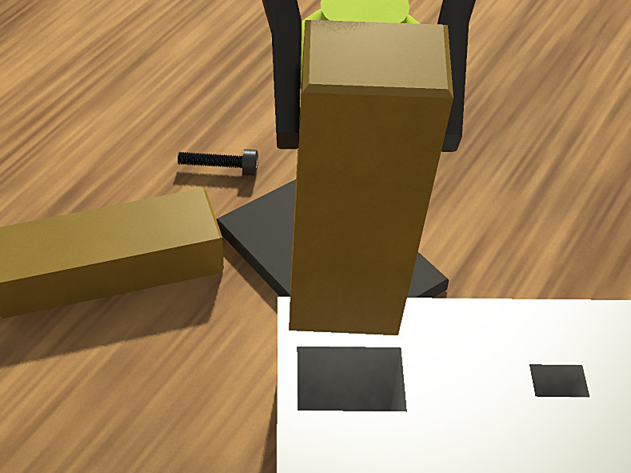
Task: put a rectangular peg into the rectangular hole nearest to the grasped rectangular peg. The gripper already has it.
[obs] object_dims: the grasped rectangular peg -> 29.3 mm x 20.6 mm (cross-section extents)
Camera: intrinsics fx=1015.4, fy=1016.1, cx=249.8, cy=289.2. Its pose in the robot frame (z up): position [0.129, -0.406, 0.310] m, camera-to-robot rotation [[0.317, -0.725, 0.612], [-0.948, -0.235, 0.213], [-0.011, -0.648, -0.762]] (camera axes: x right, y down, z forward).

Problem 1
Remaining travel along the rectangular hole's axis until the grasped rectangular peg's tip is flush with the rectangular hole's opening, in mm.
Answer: 45.9 mm
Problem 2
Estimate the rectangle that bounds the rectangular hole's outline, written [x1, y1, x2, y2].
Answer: [296, 345, 407, 411]
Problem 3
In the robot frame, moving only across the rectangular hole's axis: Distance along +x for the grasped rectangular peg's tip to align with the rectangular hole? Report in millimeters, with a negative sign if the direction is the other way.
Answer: 9.0
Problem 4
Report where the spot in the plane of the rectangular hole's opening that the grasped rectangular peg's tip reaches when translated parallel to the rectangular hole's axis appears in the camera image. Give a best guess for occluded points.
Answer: (334, 398)
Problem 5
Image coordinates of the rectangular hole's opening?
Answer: (350, 378)
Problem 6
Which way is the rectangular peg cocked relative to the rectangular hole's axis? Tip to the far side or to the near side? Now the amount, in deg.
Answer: Far side, 6°
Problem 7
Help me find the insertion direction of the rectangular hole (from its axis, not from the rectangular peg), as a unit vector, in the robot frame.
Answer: [0.00, 0.00, -1.00]
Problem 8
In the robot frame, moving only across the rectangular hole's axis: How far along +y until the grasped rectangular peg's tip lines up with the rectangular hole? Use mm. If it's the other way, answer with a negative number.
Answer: -2.7
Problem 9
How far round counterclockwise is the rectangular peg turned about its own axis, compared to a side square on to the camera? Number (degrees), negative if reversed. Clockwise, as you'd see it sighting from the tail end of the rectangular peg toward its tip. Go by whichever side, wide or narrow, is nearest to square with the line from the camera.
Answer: 6
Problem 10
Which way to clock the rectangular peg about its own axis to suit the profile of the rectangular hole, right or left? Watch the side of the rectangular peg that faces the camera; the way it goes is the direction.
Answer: Right
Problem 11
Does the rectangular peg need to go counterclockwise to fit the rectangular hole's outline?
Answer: Yes
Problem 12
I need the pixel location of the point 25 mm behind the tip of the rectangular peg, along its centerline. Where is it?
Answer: (350, 249)
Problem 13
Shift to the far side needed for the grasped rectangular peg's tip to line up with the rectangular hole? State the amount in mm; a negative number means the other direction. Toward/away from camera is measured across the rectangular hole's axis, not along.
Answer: 8.3
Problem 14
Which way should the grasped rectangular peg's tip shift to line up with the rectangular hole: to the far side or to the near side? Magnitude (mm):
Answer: Far side, 8.3 mm
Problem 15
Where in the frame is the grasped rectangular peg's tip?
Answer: (343, 303)
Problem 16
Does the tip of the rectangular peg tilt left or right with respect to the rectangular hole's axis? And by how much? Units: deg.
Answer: Left, 1°
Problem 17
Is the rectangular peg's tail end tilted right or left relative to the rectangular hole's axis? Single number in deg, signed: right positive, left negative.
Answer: 1
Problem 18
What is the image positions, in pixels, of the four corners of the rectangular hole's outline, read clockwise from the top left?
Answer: (296, 345), (401, 347), (407, 411), (297, 410)
